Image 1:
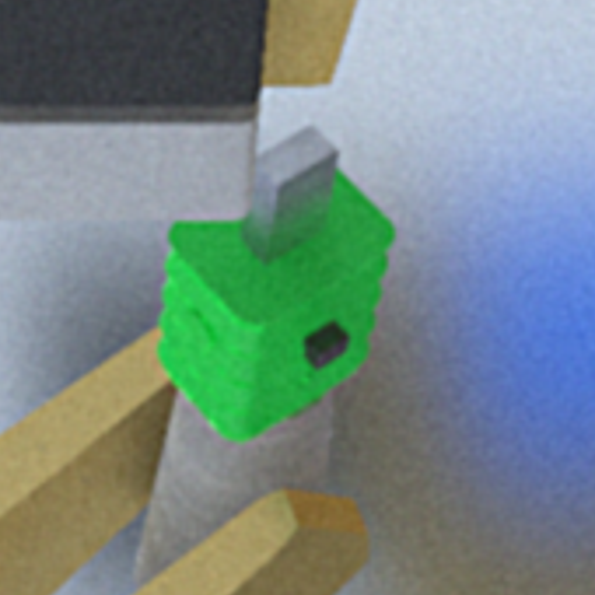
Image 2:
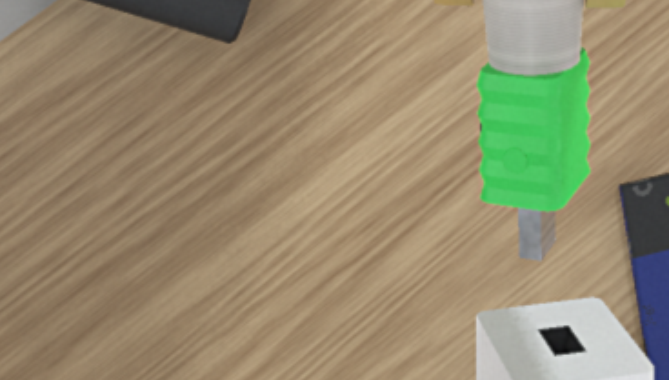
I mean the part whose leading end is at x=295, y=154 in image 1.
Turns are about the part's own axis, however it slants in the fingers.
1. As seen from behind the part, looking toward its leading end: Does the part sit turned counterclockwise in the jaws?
No

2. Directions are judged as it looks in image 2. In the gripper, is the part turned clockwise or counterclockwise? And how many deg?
Clockwise, 20°

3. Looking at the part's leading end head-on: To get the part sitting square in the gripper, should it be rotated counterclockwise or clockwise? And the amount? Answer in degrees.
Clockwise, 20°

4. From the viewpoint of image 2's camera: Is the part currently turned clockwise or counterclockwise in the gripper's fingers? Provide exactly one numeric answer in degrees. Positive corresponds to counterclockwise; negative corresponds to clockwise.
-20

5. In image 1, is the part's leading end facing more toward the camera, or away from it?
Toward

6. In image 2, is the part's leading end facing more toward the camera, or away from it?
Away
